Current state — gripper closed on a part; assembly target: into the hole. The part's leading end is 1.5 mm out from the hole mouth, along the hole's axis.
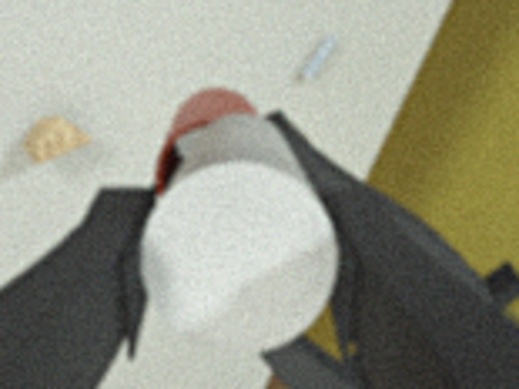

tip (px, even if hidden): (241, 161)
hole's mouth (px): (211, 176)
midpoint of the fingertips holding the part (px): (239, 224)
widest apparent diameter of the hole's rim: 100 px
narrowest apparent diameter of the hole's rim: 96 px
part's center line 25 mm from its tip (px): (240, 172)
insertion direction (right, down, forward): [0.00, -0.31, 0.95]
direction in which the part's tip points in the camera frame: [0.00, -0.19, 0.98]
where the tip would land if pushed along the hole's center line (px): (241, 160)
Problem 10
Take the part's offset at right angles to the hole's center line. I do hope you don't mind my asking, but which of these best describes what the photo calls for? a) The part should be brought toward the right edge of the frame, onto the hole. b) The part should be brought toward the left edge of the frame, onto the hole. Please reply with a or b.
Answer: b
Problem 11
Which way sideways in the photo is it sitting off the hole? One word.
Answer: right
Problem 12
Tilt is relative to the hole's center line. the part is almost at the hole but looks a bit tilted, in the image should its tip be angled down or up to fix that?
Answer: its tip should be angled up.
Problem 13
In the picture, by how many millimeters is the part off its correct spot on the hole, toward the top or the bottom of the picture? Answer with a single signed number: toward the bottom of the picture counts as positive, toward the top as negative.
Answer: -4.4 mm
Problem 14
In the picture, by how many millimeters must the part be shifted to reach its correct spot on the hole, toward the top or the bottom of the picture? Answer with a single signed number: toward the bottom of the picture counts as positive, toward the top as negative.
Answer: +4.4 mm
